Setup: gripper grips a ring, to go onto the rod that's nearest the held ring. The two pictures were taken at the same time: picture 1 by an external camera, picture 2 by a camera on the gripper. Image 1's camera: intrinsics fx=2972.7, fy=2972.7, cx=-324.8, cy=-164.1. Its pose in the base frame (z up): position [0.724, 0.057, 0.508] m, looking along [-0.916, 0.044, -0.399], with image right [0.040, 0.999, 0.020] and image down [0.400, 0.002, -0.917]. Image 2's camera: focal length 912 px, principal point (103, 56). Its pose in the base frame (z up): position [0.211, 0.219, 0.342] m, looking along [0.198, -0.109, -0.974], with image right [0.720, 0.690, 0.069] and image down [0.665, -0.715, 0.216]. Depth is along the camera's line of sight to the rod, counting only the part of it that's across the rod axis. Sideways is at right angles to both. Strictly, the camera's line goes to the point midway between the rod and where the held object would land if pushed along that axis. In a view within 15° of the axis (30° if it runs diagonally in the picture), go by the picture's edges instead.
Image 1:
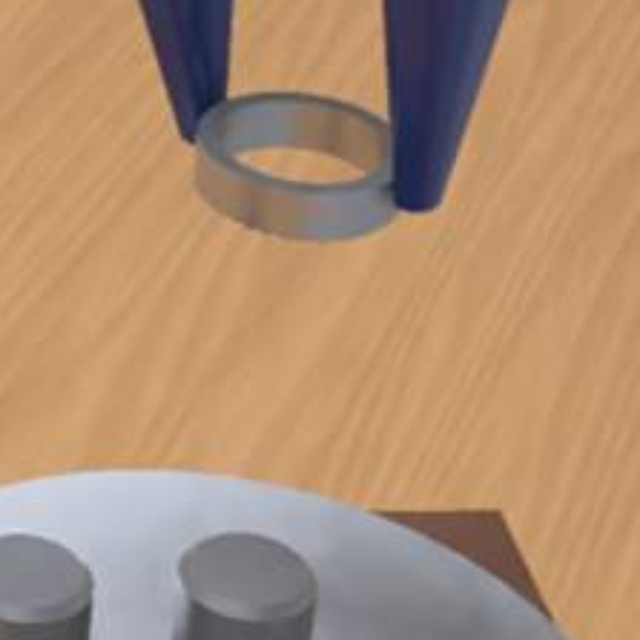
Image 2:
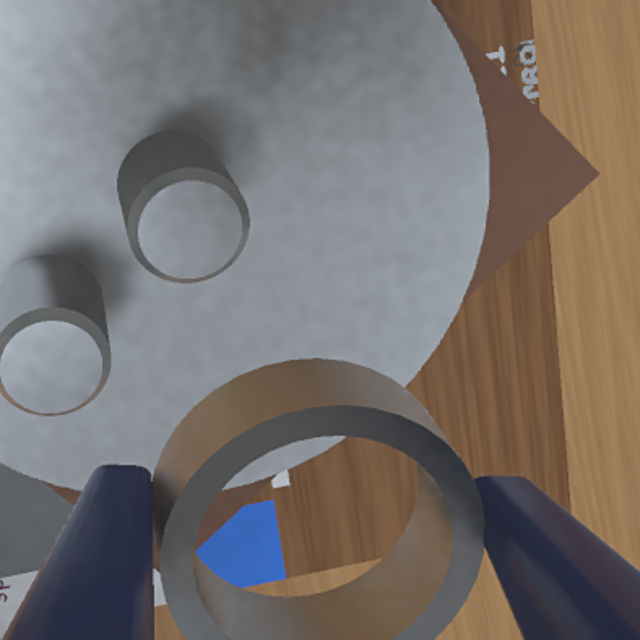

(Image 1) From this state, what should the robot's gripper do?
It's lined up and straight, so slide it straight on.
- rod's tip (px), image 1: (249, 567)
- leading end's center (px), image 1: (296, 188)
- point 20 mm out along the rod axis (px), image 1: (259, 477)
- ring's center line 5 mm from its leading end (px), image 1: (300, 163)
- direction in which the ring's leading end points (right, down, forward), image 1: [-0.02, 0.92, 0.40]
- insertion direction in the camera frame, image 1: [-0.02, 0.92, 0.40]
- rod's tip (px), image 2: (190, 230)
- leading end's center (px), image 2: (300, 494)
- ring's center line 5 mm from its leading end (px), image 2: (312, 524)
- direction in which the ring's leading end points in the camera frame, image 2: [-0.07, -0.21, 0.97]
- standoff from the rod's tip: 79 mm
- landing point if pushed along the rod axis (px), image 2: (190, 225)
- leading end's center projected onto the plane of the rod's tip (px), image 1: (252, 565)
